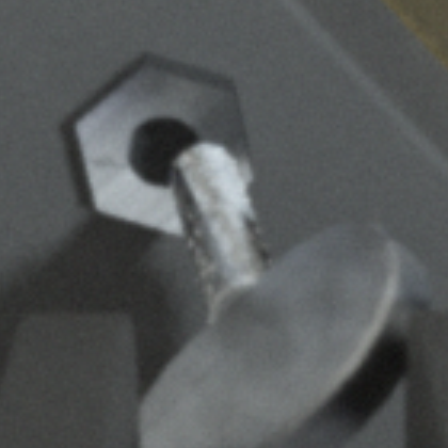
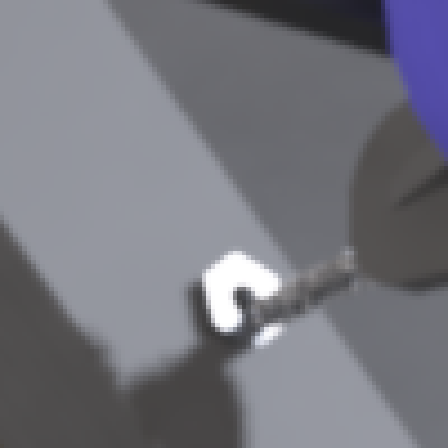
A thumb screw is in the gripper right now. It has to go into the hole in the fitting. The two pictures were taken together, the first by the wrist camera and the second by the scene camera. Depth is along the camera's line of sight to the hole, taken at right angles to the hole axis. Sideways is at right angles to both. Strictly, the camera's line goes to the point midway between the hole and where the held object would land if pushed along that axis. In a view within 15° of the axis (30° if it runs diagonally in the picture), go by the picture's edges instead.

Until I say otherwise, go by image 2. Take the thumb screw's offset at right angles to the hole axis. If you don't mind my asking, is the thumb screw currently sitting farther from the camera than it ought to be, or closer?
farther

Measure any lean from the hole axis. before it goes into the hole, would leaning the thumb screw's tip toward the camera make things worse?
yes

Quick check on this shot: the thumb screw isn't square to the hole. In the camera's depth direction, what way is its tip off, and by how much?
Toward the camera, 7.4°

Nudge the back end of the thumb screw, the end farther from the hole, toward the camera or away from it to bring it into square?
Toward the camera

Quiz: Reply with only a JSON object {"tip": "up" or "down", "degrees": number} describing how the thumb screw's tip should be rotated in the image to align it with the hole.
{"tip": "down", "degrees": 5.3}

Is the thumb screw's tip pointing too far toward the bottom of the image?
No

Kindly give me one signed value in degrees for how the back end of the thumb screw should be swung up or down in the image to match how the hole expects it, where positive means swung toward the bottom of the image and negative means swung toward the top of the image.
-5.3°

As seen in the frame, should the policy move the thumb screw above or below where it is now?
Above

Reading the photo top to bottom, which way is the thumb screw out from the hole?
Toward the bottom
